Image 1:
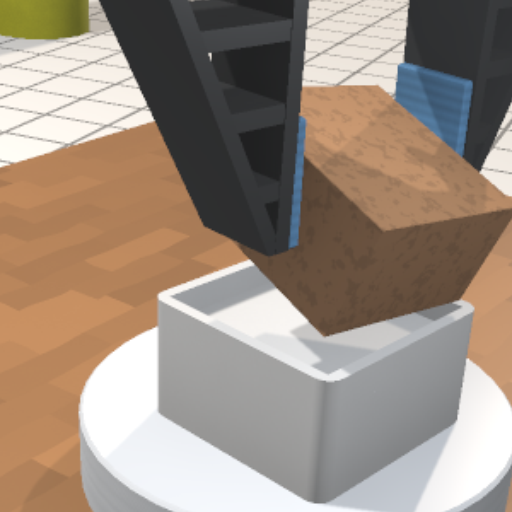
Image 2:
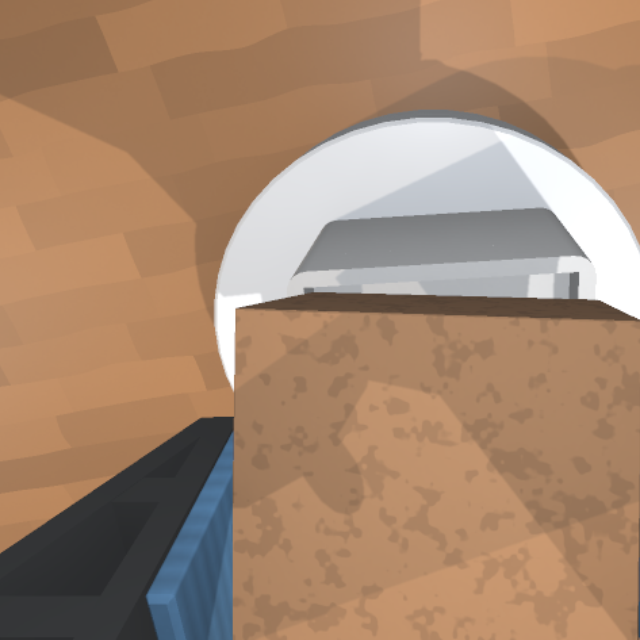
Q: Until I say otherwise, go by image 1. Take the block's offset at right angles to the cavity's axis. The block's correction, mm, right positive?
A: -1.1 mm
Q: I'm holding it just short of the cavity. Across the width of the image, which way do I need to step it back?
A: To the left.
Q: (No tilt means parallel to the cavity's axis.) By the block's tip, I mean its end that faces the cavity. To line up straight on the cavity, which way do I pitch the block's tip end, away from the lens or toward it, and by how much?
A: Toward the lens, 8.7°
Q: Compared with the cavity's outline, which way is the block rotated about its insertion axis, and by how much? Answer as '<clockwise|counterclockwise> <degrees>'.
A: clockwise 3.2
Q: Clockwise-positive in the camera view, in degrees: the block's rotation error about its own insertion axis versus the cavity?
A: 3.2°
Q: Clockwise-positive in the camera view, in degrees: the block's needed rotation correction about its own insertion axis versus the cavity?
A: -3.2°
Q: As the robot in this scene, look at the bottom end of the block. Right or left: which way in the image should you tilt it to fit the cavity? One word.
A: right
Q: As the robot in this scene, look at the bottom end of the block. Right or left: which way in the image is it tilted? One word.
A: left
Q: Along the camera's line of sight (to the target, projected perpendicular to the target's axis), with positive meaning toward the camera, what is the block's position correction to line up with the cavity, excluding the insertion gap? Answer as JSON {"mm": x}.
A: {"mm": -0.7}
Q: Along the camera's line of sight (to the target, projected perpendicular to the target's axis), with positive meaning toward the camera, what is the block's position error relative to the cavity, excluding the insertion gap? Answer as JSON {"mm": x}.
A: {"mm": 0.7}
